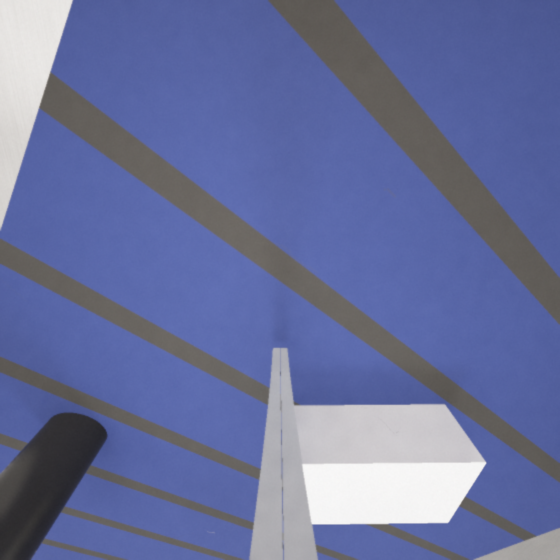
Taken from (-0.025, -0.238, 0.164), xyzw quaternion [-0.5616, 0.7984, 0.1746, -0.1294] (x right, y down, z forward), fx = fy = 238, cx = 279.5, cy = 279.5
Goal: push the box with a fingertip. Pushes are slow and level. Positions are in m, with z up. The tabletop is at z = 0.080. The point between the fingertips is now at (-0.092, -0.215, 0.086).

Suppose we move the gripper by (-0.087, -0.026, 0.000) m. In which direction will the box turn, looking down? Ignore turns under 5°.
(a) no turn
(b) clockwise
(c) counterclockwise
a
